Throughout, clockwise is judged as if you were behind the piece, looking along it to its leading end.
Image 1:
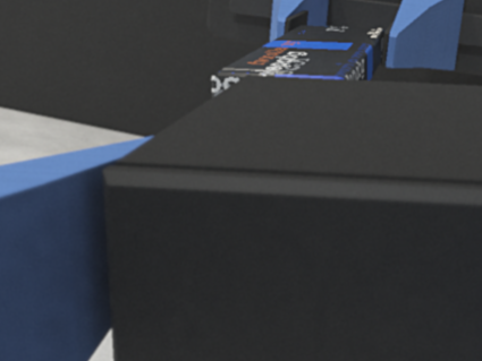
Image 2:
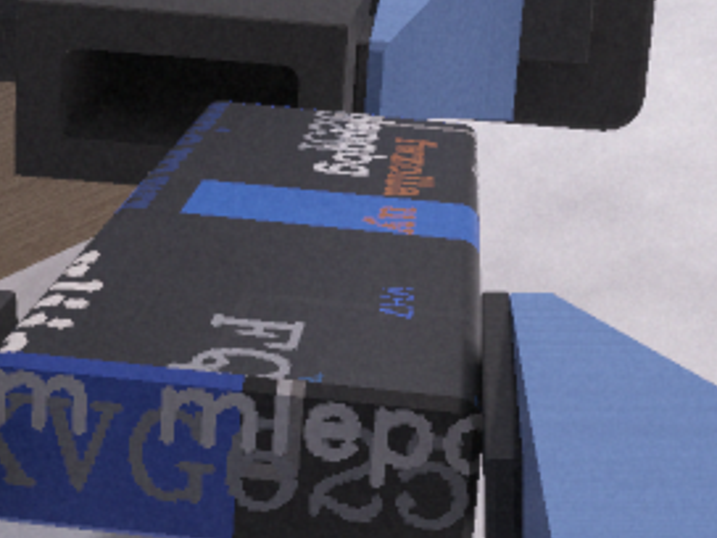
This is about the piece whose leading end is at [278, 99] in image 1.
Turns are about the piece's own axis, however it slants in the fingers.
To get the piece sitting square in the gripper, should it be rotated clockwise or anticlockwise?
anticlockwise
